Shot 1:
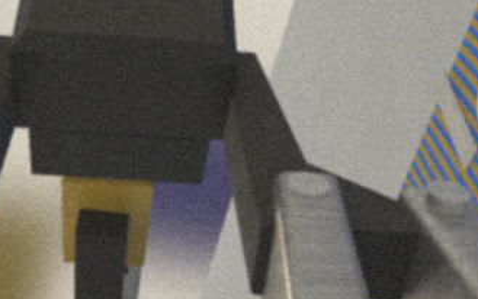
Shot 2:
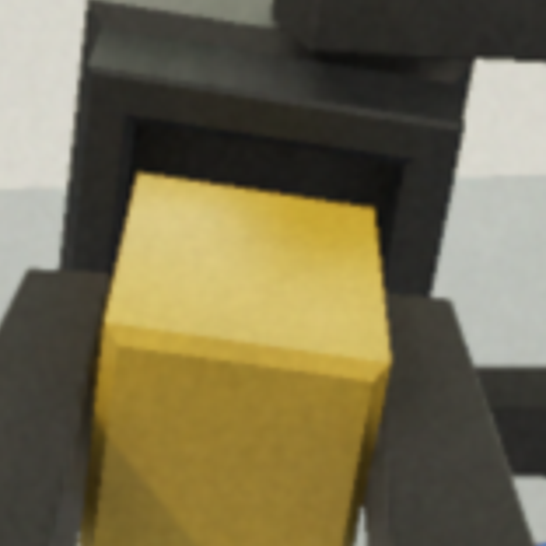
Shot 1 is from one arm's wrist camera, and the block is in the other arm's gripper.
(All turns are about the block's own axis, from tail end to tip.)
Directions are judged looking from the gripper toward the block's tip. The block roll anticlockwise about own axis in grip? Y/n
no
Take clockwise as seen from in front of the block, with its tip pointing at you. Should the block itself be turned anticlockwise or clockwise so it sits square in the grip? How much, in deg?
4 degrees clockwise
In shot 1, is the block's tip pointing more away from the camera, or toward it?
toward
